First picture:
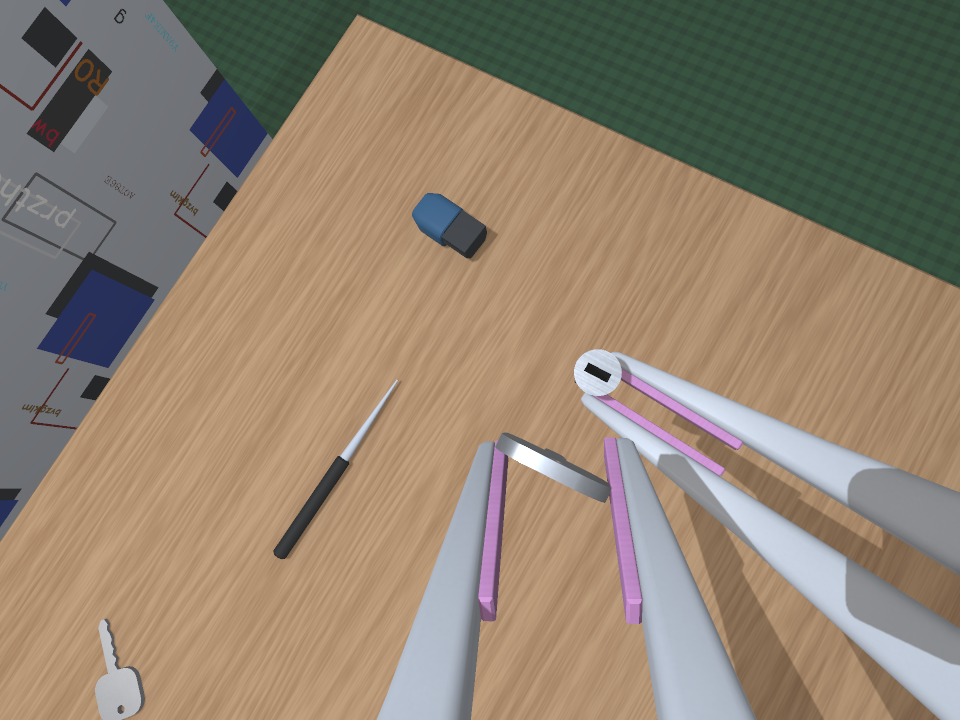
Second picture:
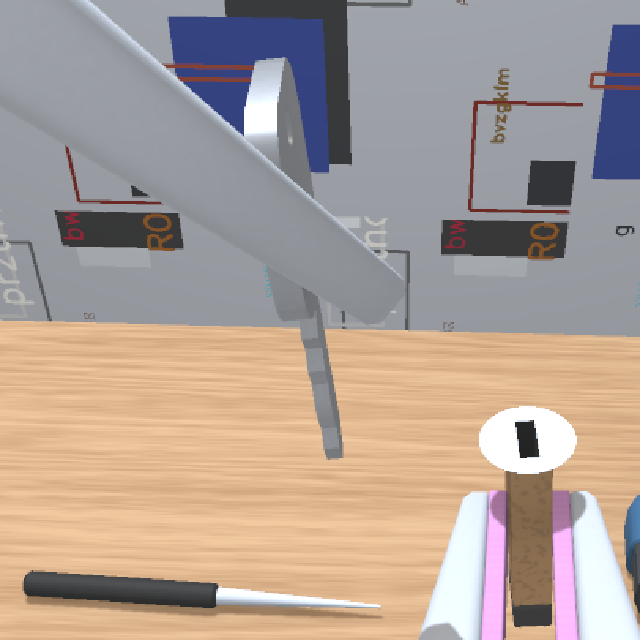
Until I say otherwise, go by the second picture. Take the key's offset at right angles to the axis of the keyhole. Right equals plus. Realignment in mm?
24.3 mm

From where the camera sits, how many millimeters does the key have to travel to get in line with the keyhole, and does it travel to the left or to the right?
24.3 mm, to the right

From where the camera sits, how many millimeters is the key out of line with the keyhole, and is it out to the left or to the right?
24.3 mm, to the left

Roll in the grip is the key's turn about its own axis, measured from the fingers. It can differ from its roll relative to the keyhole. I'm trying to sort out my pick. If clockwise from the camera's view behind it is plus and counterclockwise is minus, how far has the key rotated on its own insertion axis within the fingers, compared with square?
28°

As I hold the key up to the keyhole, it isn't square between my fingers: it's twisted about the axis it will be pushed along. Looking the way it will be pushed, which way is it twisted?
Clockwise

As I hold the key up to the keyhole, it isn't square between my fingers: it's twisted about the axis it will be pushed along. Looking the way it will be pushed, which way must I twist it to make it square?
Counterclockwise
